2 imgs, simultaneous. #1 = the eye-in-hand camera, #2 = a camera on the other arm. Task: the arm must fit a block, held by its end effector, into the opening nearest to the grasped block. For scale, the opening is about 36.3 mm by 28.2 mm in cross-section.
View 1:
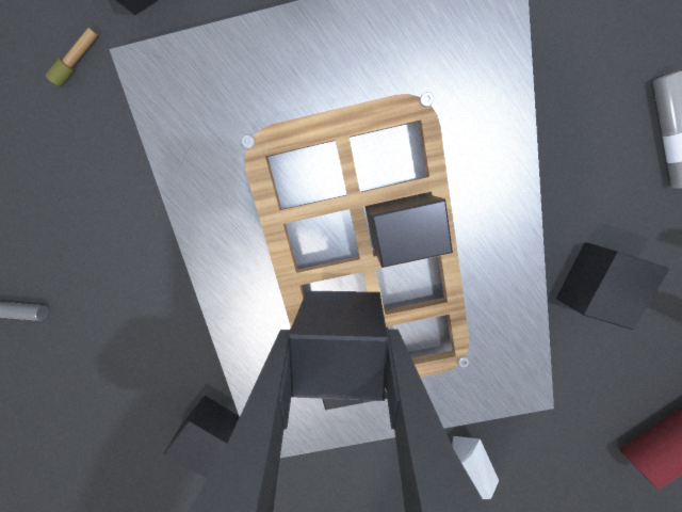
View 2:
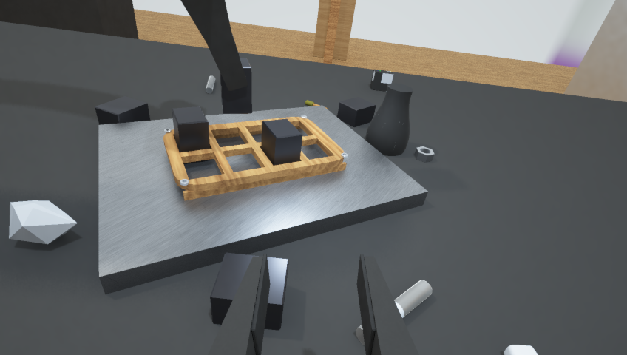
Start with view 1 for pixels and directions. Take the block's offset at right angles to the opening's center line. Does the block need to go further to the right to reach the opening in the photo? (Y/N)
N

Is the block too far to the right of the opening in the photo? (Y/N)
Y

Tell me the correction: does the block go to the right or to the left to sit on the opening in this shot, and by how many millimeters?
To the left, 3.3 millimeters

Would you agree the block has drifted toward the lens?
Yes

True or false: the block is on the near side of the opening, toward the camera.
True

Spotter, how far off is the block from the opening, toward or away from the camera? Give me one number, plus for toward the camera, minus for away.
+6.6 mm

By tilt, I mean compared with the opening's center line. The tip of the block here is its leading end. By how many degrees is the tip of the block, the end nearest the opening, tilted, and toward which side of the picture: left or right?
3.4° to the right

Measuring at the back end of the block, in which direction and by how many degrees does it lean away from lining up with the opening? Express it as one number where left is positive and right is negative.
+3.4°

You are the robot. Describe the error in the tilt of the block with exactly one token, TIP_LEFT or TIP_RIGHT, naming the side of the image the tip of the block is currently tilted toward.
TIP_RIGHT

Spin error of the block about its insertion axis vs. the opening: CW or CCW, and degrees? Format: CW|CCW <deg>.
CW 12.4

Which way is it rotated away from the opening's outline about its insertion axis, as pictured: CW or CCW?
CW
